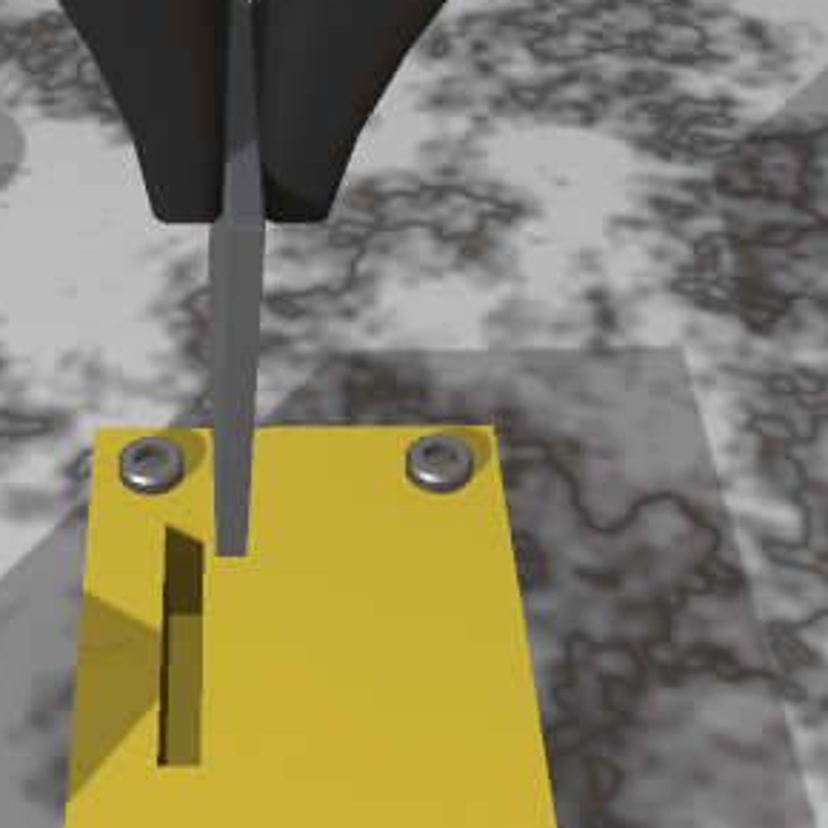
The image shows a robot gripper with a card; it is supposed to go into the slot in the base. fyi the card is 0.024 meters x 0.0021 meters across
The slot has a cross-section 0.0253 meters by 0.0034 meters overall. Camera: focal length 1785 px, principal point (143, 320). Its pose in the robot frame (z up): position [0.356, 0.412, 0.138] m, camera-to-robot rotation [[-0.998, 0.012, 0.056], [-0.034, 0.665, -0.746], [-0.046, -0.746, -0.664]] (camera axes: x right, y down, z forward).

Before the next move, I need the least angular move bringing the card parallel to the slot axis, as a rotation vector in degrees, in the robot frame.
[5, 2, 0]
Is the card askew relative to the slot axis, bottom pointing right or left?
Left
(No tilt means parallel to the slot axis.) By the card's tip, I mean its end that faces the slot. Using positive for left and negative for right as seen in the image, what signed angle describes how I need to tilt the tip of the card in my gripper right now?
-2°
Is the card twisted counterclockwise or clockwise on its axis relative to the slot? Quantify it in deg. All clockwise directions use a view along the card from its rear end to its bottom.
2° counterclockwise
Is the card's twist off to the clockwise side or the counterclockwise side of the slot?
counterclockwise
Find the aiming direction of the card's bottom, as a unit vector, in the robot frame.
[0.04, -0.09, -0.99]
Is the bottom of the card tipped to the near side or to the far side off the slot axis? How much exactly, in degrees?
6° to the far side
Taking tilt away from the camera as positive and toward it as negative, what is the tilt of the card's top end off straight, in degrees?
-6°
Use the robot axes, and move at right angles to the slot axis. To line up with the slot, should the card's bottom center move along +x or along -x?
+x
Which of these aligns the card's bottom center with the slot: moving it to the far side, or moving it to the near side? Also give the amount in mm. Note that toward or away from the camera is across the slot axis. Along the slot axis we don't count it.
0 mm
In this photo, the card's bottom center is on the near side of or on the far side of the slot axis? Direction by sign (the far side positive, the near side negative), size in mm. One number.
0
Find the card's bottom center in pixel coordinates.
(225, 425)
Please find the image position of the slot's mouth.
(182, 637)
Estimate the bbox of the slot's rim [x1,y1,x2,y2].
[157, 522, 204, 766]
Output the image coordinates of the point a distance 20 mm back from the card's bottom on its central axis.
(233, 231)
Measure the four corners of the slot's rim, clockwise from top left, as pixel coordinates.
(165, 523), (204, 522), (201, 766), (157, 766)
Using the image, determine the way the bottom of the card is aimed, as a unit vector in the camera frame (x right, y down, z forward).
[0.01, 0.68, 0.73]
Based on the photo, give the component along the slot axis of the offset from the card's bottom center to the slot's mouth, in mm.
25
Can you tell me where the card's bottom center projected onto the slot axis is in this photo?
(171, 427)
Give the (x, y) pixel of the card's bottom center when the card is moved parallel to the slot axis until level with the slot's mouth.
(230, 635)
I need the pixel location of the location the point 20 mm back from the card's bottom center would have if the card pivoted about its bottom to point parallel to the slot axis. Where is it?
(220, 212)
